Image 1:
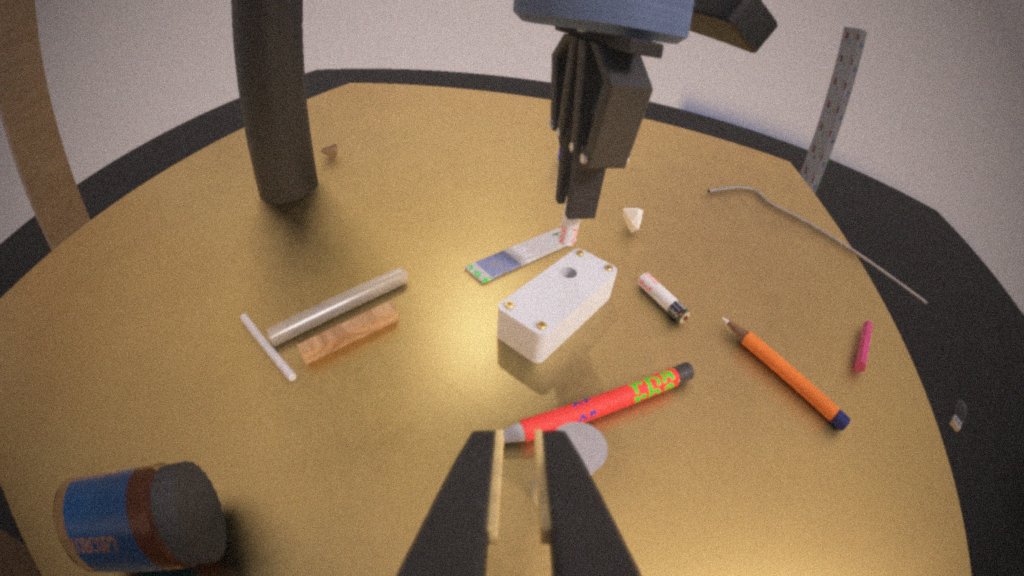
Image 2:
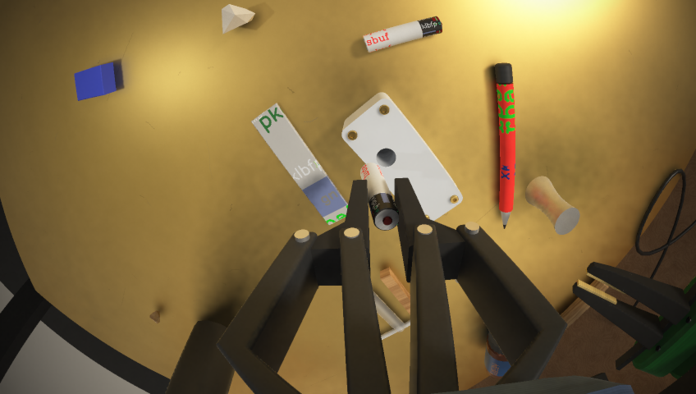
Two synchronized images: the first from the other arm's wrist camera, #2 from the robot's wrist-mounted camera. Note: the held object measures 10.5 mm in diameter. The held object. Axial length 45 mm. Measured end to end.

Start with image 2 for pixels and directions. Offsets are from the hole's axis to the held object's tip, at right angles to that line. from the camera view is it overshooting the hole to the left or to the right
to the left
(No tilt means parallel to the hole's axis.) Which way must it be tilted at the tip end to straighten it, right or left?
right
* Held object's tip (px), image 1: (566, 240)
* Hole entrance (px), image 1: (568, 272)
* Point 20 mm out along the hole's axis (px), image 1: (573, 245)
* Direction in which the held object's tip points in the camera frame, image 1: [-0.09, 0.68, 0.72]
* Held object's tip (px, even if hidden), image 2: (370, 171)
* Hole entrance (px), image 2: (386, 157)
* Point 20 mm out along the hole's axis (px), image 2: (389, 172)
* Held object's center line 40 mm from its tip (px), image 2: (385, 214)
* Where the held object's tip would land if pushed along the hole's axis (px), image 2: (369, 159)
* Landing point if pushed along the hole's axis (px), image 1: (562, 263)
